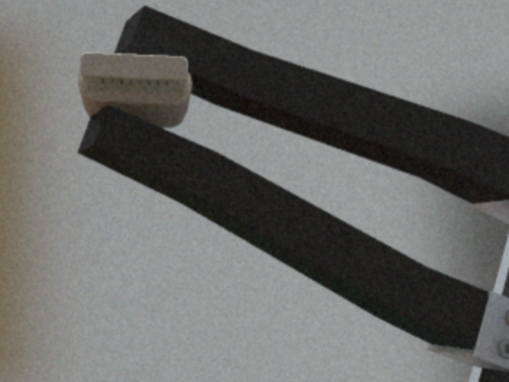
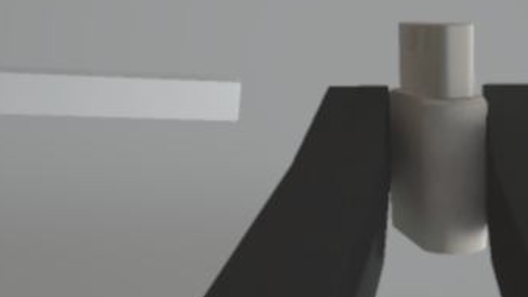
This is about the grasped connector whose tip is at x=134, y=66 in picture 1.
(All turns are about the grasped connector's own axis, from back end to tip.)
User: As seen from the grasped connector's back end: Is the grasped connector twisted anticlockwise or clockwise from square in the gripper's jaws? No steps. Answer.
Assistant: clockwise
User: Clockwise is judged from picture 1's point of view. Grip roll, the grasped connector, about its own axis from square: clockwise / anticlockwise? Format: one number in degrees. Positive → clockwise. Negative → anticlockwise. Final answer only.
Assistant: -19
